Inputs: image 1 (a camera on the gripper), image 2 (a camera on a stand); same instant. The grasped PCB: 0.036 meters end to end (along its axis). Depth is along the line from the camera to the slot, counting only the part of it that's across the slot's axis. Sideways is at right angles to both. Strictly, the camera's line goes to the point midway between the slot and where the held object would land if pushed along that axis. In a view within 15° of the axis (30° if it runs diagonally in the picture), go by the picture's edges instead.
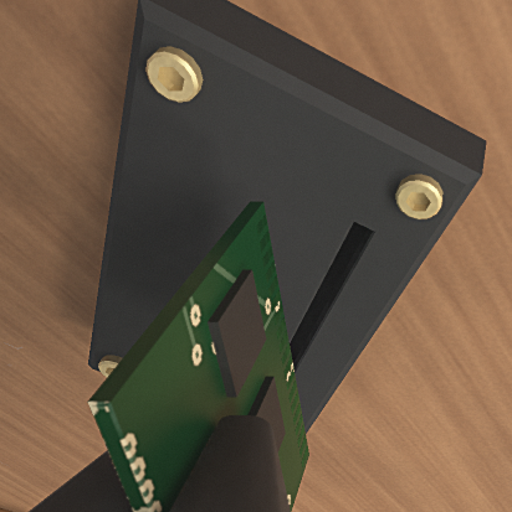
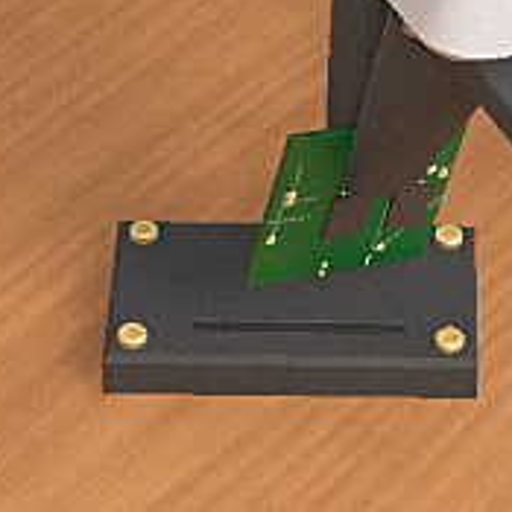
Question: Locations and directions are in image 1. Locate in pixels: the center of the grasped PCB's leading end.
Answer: (283, 343)
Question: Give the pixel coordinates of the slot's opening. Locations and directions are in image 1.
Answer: (313, 318)
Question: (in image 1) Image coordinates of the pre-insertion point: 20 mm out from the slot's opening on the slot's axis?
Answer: (274, 426)
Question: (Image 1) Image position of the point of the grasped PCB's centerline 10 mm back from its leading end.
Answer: (262, 391)
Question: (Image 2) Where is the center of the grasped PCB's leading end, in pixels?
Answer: (333, 270)
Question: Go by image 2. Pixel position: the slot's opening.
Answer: (299, 326)
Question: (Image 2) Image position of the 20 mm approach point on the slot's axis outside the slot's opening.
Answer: (299, 248)
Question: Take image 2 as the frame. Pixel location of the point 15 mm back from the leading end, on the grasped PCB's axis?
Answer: (353, 210)
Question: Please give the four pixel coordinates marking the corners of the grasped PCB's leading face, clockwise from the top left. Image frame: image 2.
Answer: (242, 282), (416, 253), (420, 259), (246, 287)
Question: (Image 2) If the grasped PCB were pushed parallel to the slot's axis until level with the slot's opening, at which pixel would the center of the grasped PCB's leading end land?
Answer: (332, 315)
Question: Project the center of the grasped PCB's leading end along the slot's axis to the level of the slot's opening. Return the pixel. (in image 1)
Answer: (307, 283)
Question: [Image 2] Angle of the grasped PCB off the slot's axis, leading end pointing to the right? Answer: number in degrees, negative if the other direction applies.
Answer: -14
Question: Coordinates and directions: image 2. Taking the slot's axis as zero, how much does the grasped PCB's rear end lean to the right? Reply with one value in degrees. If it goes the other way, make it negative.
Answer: 14
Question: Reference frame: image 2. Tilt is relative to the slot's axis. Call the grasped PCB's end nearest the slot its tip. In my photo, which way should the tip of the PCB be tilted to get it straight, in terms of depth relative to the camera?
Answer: Away from the camera
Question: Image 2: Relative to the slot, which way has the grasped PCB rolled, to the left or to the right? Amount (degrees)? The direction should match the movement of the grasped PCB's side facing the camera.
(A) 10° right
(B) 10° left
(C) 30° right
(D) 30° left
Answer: C
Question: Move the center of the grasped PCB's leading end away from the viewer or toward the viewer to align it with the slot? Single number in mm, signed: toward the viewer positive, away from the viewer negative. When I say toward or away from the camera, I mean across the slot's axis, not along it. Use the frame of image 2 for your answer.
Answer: 3.0
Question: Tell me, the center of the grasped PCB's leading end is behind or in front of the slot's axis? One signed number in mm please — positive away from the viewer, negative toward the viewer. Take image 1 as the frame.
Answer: -6.7
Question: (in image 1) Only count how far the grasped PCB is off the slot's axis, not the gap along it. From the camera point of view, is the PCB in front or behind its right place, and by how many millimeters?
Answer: In front, 6.7 mm
